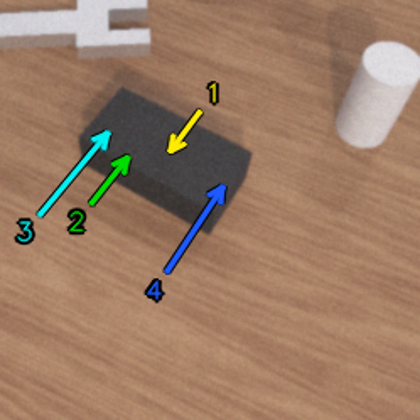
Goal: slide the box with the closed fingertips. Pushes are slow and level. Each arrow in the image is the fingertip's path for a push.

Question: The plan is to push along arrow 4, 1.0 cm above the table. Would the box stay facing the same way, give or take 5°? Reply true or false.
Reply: false
